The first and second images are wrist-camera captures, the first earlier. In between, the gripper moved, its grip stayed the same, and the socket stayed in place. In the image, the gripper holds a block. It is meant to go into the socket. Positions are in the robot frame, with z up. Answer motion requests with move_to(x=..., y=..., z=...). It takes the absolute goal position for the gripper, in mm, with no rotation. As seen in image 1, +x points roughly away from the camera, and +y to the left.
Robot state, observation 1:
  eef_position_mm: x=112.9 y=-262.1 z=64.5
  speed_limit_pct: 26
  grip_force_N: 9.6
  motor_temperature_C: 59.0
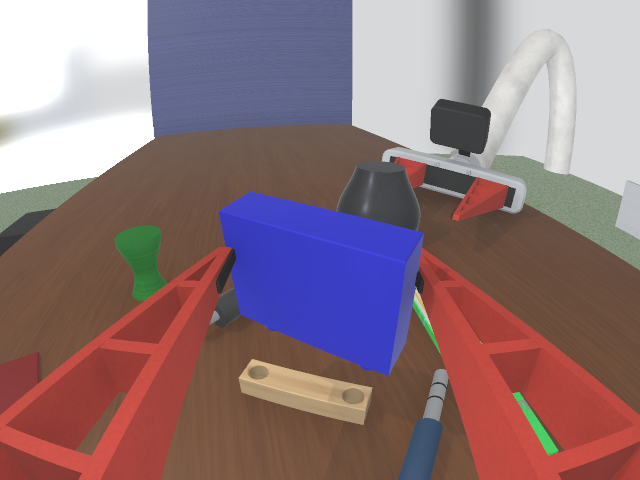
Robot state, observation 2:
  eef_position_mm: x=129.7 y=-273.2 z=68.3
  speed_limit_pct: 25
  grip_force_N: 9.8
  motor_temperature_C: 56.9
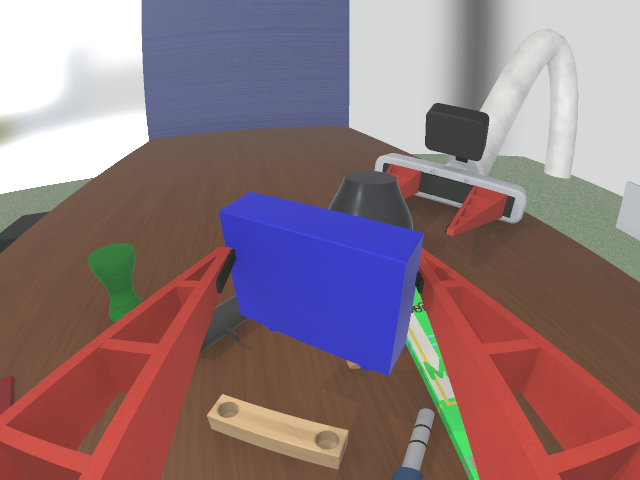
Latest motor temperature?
56.9 C
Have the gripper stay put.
move_to(x=129.7, y=-273.2, z=68.3)
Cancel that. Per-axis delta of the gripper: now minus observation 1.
x=16.8 y=-11.1 z=3.8
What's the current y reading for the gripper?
-273.2 mm
